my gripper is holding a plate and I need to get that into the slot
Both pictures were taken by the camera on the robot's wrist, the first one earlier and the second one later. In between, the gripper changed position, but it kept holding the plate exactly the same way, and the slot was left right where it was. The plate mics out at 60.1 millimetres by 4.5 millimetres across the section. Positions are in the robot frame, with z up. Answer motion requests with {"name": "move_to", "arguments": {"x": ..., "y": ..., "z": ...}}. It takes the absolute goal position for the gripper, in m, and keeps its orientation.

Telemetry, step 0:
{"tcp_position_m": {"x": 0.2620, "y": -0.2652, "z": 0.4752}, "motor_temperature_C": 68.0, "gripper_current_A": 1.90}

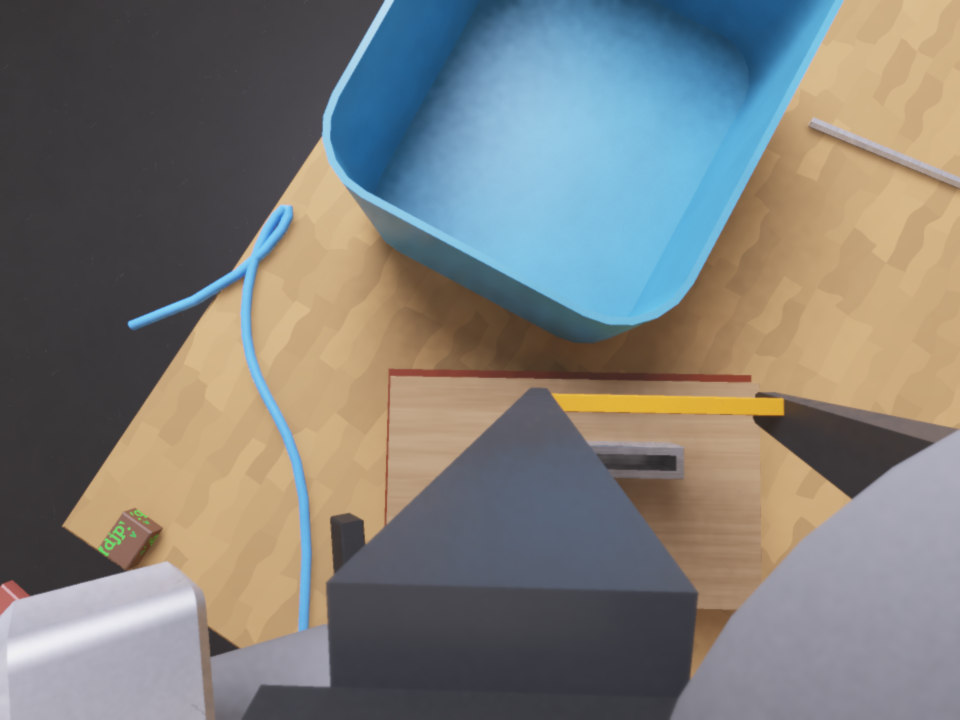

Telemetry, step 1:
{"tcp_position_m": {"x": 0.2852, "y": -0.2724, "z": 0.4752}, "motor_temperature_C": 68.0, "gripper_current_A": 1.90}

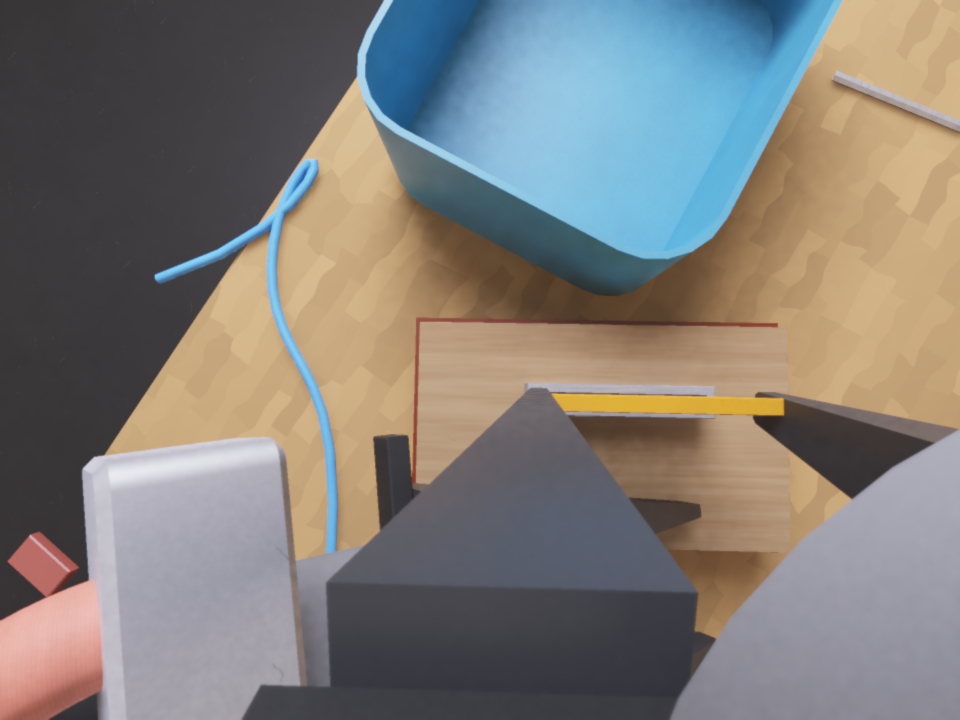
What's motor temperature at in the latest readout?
68.0 C
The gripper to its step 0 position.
{"name": "move_to", "arguments": {"x": 0.2620, "y": -0.2652, "z": 0.4752}}
